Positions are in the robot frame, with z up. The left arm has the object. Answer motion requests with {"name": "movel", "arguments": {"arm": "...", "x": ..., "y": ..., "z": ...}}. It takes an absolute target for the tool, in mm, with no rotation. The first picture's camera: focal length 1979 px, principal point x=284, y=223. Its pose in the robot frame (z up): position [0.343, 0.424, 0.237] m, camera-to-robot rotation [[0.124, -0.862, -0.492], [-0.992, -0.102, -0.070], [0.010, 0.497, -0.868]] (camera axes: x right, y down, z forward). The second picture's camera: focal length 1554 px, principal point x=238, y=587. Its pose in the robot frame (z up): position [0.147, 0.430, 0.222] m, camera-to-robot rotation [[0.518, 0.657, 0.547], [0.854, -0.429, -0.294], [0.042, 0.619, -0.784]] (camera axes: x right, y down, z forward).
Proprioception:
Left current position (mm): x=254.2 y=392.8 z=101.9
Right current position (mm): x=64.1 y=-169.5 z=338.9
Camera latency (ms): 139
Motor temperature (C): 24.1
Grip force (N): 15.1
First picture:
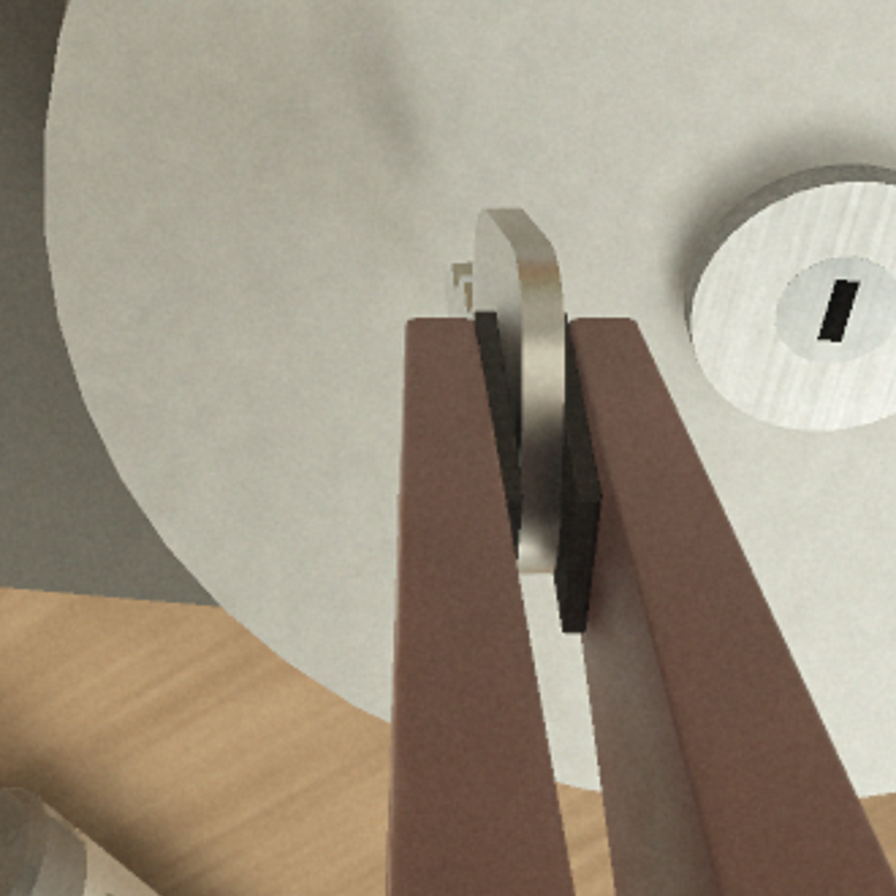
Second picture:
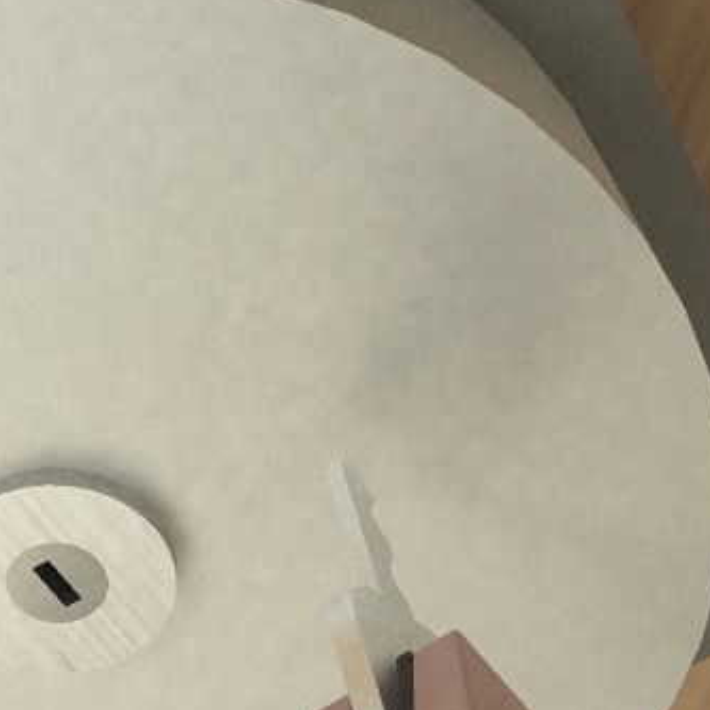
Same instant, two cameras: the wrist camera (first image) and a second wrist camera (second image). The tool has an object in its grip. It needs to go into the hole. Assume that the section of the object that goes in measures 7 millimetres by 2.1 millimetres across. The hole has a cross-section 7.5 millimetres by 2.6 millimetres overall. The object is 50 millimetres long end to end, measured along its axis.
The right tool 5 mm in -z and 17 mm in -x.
{"name": "movel", "arguments": {"arm": "right", "x": 47.1, "y": -169.5, "z": 333.9}}
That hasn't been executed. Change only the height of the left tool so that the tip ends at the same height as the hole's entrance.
{"name": "movel", "arguments": {"arm": "left", "x": 254.2, "y": 392.8, "z": 98.0}}
